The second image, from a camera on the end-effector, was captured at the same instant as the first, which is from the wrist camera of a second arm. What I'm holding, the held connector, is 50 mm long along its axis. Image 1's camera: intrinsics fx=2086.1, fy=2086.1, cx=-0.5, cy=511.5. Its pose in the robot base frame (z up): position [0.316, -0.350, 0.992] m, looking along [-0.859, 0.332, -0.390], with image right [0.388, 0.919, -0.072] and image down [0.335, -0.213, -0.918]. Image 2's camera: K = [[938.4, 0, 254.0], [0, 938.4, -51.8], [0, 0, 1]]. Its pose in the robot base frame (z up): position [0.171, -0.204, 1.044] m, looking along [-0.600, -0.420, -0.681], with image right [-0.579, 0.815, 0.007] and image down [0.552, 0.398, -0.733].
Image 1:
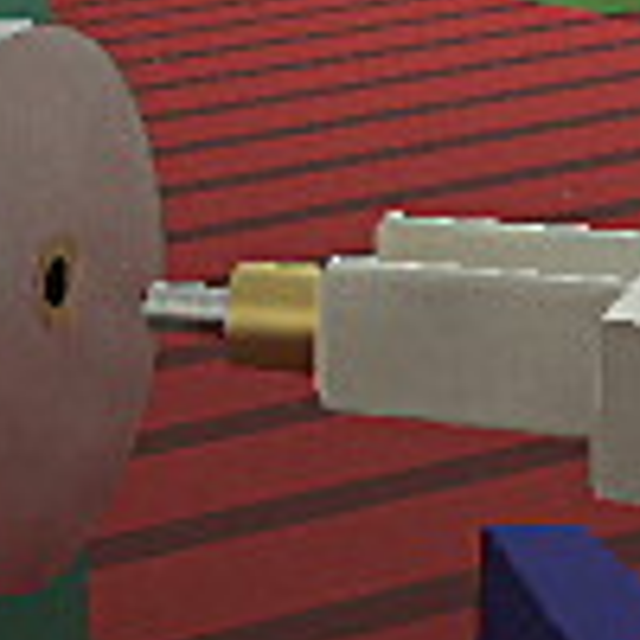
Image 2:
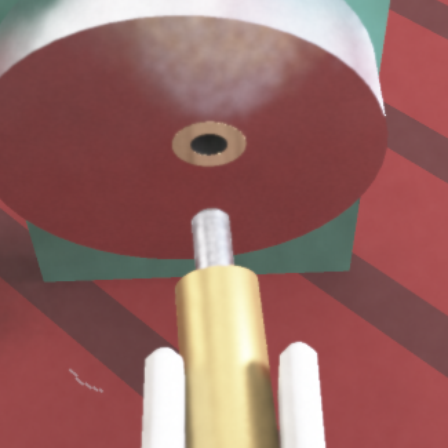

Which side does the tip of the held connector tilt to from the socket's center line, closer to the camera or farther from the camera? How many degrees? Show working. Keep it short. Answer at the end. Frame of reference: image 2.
If it were straight, the held connector would be seen about 59° from end-on
It's seen about 60° from end-on
Its back end leans 60 - 59 = 1° farther from the camera, so its tip points closer to the camera
=> closer, 1 deg

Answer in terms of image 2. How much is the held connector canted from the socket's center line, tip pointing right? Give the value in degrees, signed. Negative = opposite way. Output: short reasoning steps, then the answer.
Tip at (209, 215)
30 mm back along its center line: (230, 429)
If it were straight, that would be at (211, 429)
The difference has a component of 19.2 px right
At about 8.01 px/mm, that's 19.2 / 8.01 = 2.4 mm
Its back end leans asin(2.4 / 30) = 5° that way, so its tip points left
=> -5

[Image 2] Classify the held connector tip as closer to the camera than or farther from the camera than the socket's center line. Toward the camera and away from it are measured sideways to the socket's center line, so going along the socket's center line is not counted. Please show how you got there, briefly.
Image 2: tip at (209, 215), socket at (209, 144)
Image 1: tip at (146, 306), socket at (56, 282)
Let g be the gap along the axis, d the offset away from image 2's camera, and s the offset to the right in image 2
s ≈ 0.0 mm
In image 2 it looks 10.3 mm out along the axis: 0.82 g + 0.58 d = 10.3
In image 1 it looks 1.7 mm across the axis (down is positive): 0.95 d - 0.31 s = 1.7
Solving: g = 11.3 mm, d = 1.8 mm
=> farther
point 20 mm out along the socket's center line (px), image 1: (216, 297)
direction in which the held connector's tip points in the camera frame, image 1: [-0.91, -0.12, 0.40]
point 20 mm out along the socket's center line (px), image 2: (210, 263)
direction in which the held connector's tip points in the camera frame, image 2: [-0.12, -0.69, 0.71]
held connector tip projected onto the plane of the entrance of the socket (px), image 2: (209, 151)
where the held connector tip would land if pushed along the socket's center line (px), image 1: (57, 297)

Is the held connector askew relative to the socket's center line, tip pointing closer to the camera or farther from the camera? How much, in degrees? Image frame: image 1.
closer, 5 deg
